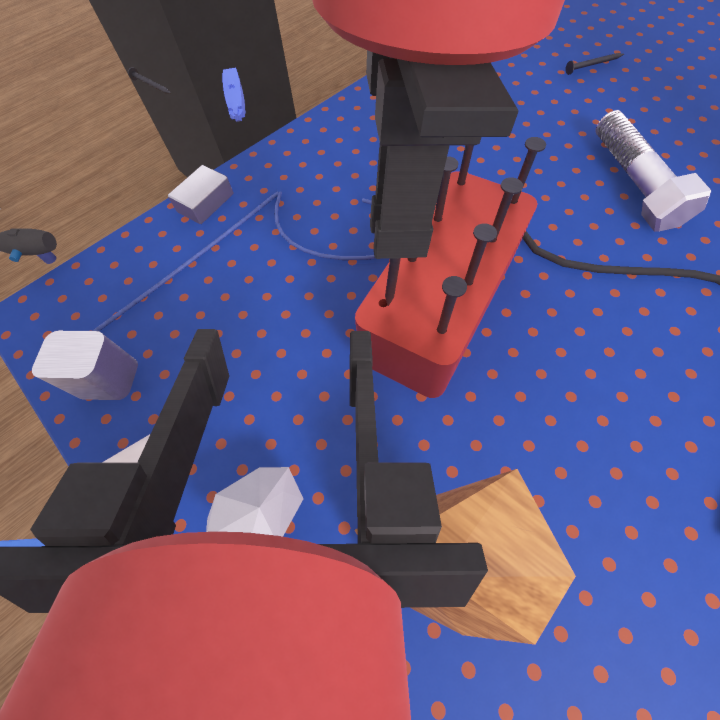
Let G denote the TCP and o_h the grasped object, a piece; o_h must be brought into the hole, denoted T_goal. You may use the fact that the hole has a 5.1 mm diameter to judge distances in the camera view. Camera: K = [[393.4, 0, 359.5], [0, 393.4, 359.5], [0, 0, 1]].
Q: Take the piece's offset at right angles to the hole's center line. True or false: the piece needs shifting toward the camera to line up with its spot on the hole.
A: False
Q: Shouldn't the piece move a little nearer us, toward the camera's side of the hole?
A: No
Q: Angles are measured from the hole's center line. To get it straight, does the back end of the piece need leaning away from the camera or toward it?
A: Toward the camera
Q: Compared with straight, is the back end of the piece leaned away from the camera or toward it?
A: Away from the camera
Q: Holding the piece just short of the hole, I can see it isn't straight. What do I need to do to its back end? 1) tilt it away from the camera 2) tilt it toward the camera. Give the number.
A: 2
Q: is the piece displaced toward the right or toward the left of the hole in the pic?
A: toward the right
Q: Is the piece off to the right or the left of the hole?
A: It's off to the right.
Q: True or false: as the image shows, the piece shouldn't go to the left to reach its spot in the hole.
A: False
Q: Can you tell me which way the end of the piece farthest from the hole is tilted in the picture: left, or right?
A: Right
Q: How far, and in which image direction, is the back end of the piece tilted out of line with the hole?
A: 4° to the right
